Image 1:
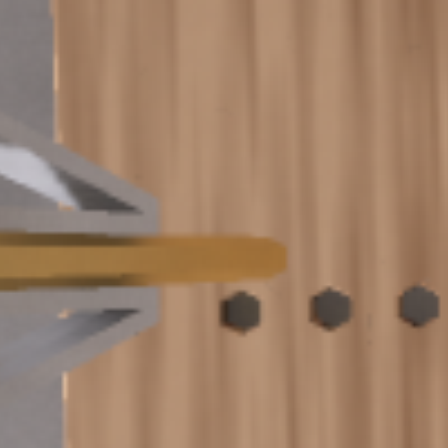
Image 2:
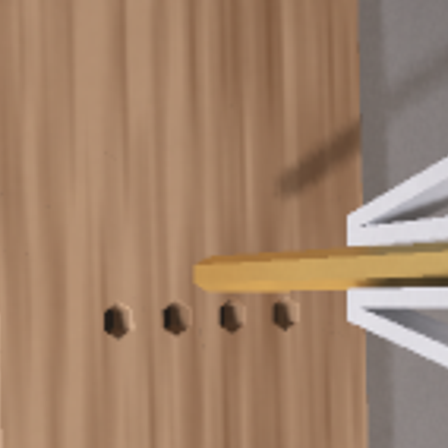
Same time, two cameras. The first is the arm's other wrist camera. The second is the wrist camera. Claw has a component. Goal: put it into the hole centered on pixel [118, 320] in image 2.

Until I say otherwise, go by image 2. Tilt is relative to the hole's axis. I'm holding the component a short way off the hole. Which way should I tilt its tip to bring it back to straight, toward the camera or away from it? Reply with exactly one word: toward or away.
toward

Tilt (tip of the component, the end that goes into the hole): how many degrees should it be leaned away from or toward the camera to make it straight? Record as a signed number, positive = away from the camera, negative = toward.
-9°

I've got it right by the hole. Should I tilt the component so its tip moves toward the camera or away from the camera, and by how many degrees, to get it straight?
Tip toward the camera, 9°

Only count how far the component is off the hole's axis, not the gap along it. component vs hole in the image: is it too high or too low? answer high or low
high

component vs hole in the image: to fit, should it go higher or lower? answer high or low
low

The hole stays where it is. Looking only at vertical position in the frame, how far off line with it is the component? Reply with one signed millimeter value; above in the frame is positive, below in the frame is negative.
+5 mm

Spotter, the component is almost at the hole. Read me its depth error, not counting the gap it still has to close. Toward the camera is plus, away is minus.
-4 mm

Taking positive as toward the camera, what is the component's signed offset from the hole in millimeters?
-4 mm

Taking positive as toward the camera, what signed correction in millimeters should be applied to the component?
+4 mm
